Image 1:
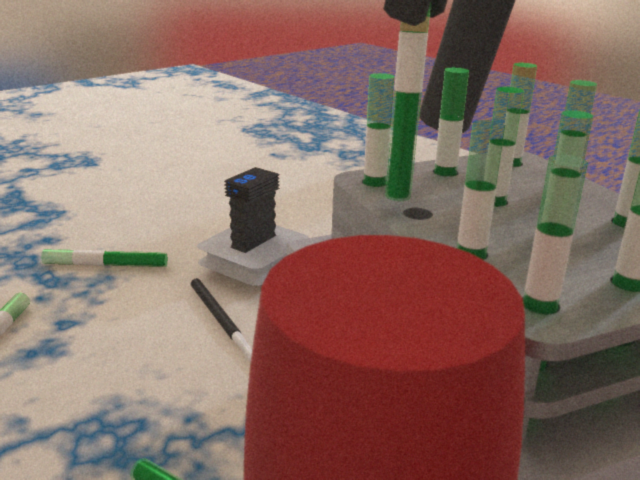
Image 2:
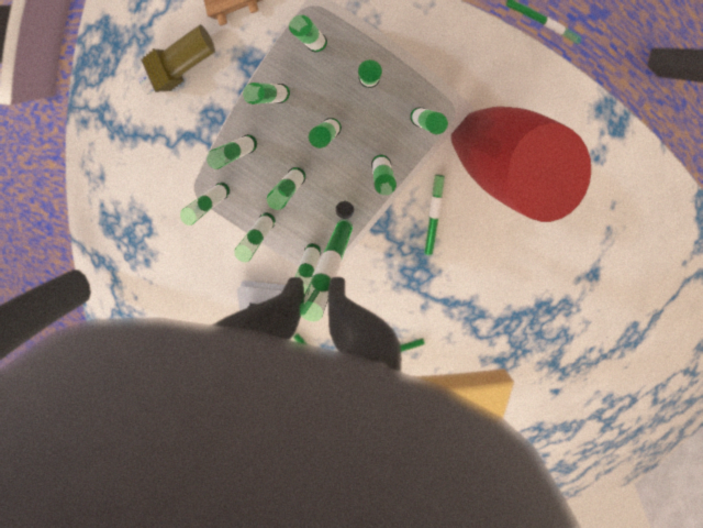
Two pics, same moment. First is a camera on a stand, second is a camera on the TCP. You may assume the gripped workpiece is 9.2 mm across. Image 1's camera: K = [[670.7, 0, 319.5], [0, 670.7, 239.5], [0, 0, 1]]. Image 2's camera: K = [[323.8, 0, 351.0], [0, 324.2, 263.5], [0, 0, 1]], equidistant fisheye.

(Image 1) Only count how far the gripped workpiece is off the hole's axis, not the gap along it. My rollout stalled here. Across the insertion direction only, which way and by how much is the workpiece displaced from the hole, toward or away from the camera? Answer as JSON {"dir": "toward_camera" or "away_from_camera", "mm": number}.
{"dir": "away_from_camera", "mm": 2.7}

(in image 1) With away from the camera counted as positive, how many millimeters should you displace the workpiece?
-2.7 mm

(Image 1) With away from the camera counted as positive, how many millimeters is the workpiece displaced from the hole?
2.7 mm

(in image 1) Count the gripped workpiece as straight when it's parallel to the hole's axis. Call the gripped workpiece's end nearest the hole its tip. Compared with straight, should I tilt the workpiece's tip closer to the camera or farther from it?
Farther from the camera.

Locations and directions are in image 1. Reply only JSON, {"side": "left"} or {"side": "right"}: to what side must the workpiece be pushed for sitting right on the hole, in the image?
{"side": "right"}
